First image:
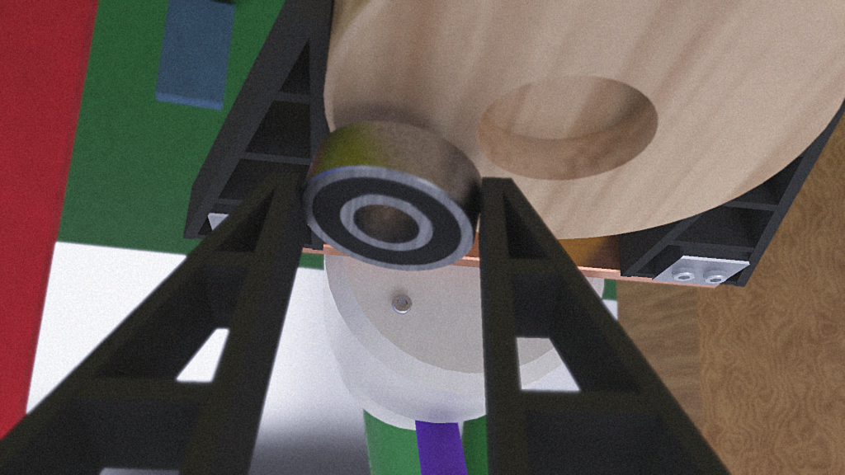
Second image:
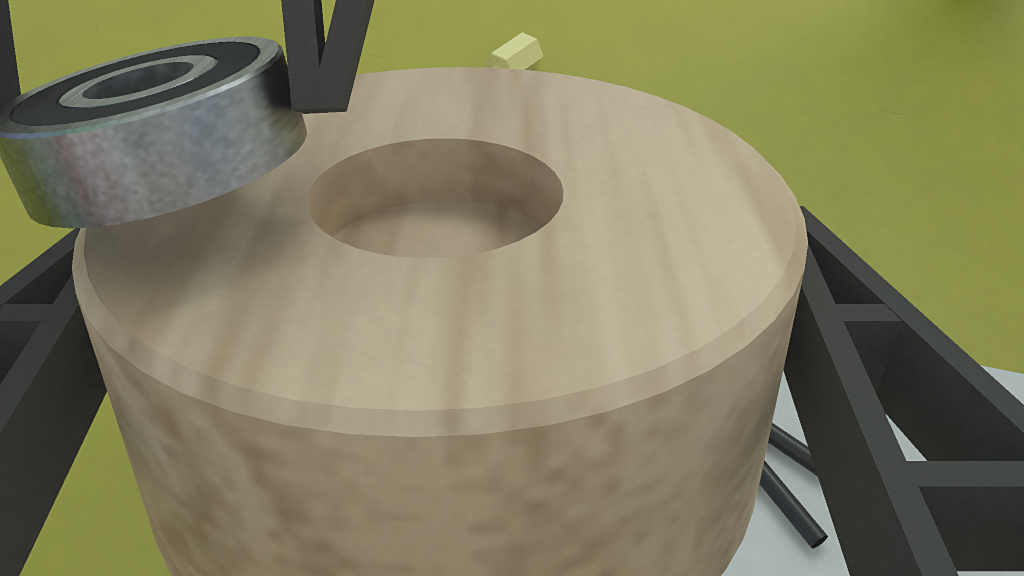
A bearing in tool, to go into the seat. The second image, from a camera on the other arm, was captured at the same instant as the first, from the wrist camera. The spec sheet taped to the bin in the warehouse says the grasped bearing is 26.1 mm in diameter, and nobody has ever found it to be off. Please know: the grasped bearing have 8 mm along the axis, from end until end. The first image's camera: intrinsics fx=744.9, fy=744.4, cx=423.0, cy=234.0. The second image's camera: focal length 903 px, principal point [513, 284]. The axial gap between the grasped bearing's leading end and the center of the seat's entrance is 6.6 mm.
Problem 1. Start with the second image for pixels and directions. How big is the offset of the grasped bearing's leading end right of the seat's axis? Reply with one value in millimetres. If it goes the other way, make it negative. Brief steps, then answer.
Leading end at [171, 164], seat at [436, 191]
Gap along the axis ≈ 6.6 mm
Pushed straight in, it lands at [185, 225]
Its miss has a component of 253.1 px left
Scale that way ≈ 10.03 px/mm
Offset = 253.1 / 10.03 = 25.2 mm
Final answer: -25.2
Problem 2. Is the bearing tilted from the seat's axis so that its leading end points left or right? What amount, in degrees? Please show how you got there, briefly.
Leading end at [171, 164]
10 mm back along its center line: [131, 60]
If it were straight, that would be at [147, 61]
The difference has a component of 18.0 px left
At about 11.91 px/mm, that's 18.0 / 11.91 = 1.5 mm
Its back end leans asin(1.5 / 10) = 9° that way, so its leading end points right
Final answer: 9° right
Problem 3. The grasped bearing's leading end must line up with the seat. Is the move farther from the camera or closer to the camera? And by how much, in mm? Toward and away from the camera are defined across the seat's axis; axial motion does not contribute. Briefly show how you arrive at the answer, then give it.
The second image: leading end at [171, 164], seat at [436, 191]
The first image: leading end at [398, 179], seat at [565, 133]
Let g be the gap along the axis, d the offset away from the second image's camera, and s the offset to the right in the second image
s ≈ -25.2 mm
In the second image it looks 3.6 mm out along the axis: 0.89 g + 0.46 d + 0.07 s = 3.6
In the first image it looks 4.6 mm out along the axis: 0.82 g - 0.57 d + 0.06 s = 4.6
Solving: g = 6.6 mm, d = -1.2 mm
Final answer: 1.2 mm farther
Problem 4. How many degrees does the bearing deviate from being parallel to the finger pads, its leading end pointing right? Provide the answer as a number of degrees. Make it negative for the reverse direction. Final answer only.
9
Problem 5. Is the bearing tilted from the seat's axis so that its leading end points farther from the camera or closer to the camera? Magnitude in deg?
6° closer
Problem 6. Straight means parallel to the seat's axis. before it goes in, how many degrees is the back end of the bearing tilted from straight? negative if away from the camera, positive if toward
-6°
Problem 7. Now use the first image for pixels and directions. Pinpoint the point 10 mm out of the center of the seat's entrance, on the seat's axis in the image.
[569, 190]
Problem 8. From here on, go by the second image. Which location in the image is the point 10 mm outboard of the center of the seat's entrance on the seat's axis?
[431, 101]
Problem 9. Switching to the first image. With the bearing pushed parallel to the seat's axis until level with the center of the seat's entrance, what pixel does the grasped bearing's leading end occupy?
[400, 143]
